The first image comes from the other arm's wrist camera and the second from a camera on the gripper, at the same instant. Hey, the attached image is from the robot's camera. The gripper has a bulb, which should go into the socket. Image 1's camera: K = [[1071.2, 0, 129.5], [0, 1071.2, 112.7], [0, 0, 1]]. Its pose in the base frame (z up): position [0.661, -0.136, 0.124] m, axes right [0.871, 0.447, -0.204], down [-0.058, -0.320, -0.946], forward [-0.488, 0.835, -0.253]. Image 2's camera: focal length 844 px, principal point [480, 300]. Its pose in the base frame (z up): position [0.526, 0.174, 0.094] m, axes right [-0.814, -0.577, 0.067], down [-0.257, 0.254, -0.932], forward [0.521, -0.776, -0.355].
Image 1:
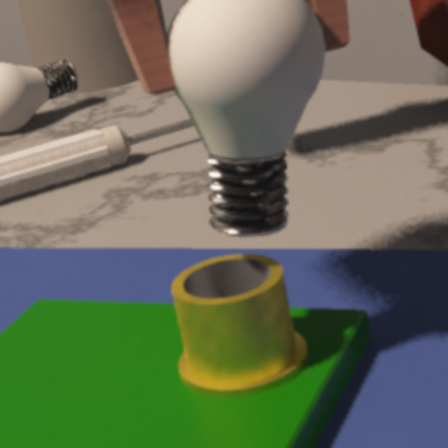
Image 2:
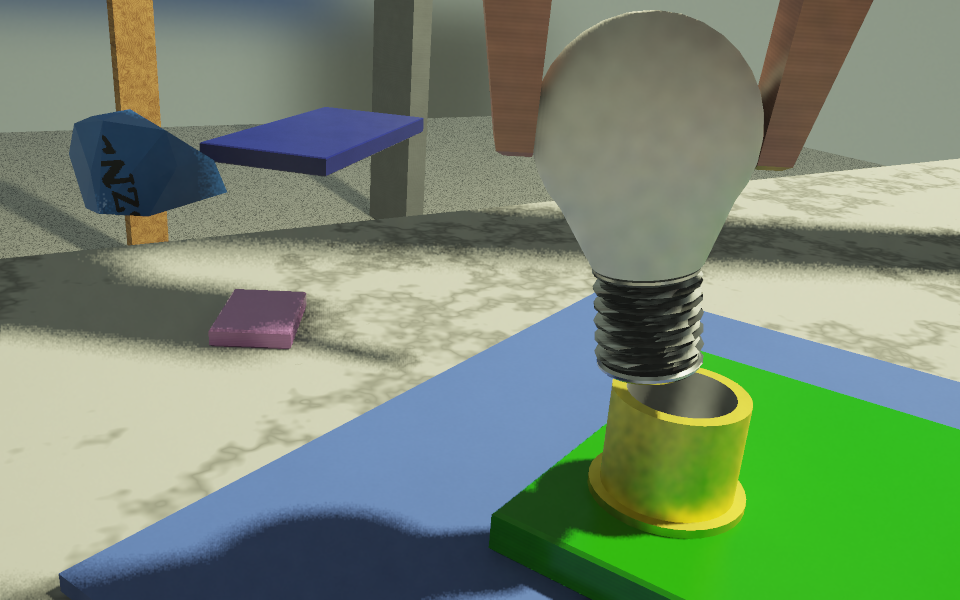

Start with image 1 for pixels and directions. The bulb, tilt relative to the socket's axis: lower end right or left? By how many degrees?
left, 9°
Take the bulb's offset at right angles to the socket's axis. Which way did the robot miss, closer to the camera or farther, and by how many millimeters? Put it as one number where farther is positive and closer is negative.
+7.5 mm
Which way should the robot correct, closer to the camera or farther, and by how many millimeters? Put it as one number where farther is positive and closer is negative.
-7.5 mm
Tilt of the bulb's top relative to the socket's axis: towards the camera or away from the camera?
away
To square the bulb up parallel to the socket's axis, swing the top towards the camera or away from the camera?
towards
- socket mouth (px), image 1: [226, 278]
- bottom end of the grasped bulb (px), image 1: [248, 224]
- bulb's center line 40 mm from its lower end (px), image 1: [243, 38]
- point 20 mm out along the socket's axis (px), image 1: [208, 188]
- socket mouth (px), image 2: [681, 391]
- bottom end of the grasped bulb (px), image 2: [648, 362]
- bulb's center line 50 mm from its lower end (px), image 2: [642, 34]
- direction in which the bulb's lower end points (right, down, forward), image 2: [0.09, 0.93, 0.36]
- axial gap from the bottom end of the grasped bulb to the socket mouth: 7.8 mm
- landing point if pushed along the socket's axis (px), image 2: [642, 406]
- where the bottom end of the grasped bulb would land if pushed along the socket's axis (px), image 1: [255, 257]
